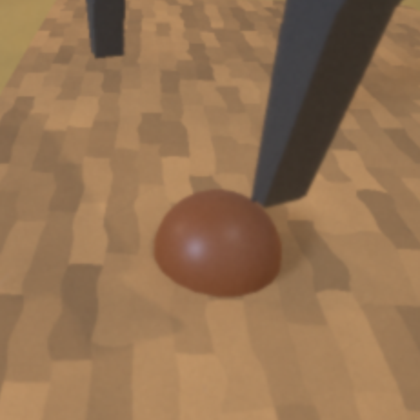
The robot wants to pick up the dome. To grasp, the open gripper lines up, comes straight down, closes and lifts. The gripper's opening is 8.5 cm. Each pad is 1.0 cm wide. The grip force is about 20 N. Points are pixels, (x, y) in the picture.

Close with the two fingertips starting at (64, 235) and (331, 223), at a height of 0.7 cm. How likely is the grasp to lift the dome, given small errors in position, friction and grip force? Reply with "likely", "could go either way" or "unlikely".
could go either way
